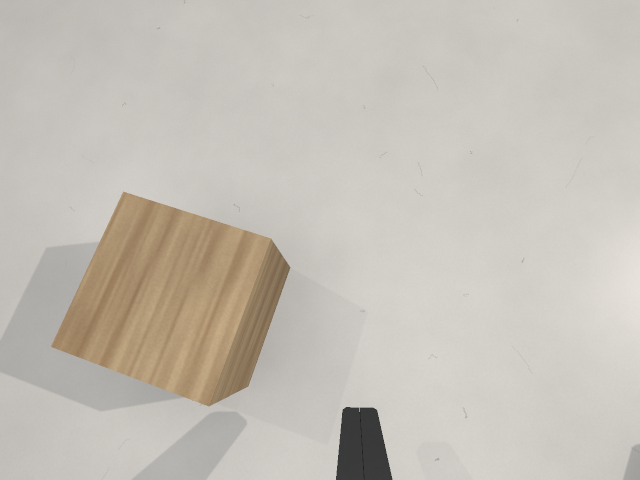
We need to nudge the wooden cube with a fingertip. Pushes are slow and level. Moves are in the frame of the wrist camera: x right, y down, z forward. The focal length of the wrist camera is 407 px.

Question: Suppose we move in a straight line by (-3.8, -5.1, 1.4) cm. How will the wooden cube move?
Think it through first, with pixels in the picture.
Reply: The push goes from (359, 413) to (244, 246).
In the picture, it goes mostly up.
The center of mass is at (192, 299). Projected to the push's height, it's at (172, 294).
The push's line passes right of the center of mass.
Pushing up, right of the center of mass, turns it counterclockwise.
Answer: It slides, and turns counterclockwise by about 20° (seen from above).
